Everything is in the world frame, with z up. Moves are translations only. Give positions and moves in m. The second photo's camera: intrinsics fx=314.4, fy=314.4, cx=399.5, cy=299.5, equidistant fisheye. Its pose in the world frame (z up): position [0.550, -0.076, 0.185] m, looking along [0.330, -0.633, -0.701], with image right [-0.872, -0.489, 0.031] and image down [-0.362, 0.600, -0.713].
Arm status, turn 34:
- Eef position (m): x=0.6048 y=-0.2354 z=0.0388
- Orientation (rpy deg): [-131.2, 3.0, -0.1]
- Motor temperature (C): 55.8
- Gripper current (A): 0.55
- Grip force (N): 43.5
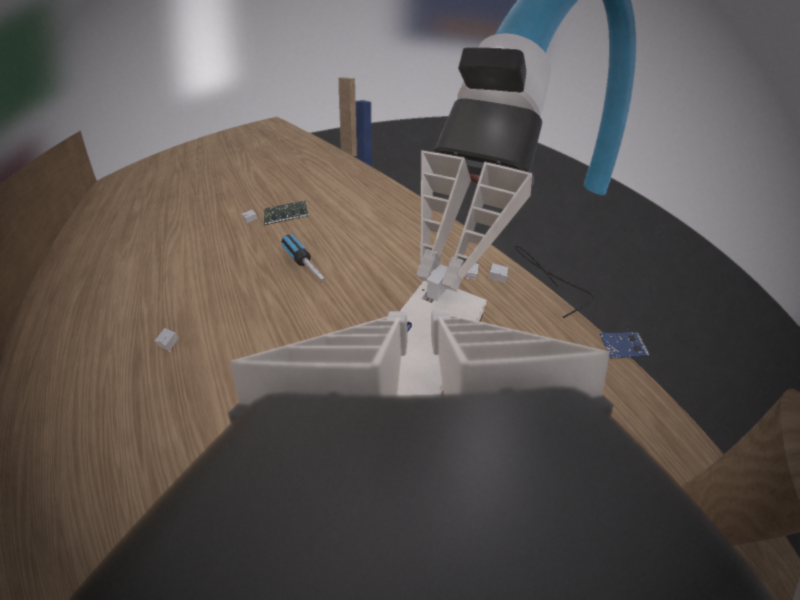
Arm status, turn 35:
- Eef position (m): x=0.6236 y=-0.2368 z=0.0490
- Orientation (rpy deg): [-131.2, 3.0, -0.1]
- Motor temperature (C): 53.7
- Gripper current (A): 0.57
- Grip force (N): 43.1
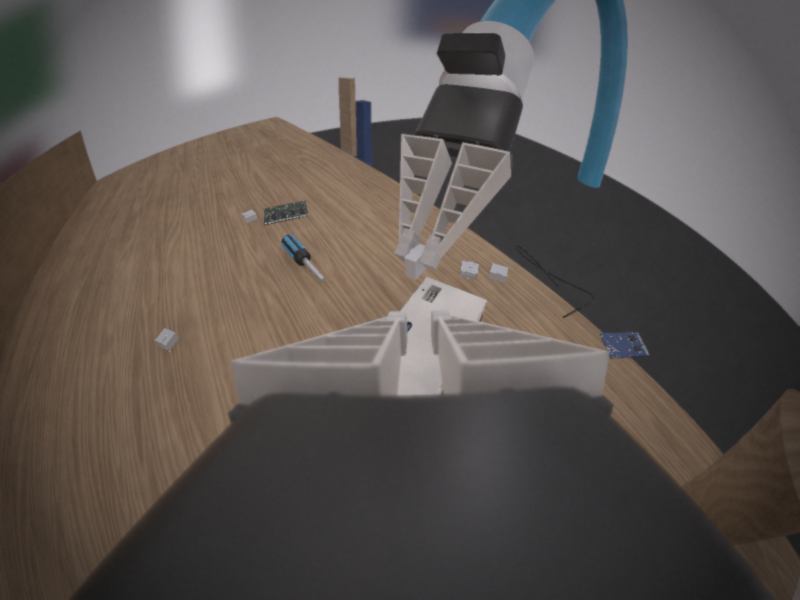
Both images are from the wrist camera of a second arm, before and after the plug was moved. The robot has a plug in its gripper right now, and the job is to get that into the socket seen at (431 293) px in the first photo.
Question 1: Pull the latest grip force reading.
43.1 N

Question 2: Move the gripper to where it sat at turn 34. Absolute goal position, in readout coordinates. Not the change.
x=0.6048 y=-0.2354 z=0.0388

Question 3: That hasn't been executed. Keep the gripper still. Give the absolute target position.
x=0.6236 y=-0.2368 z=0.0490
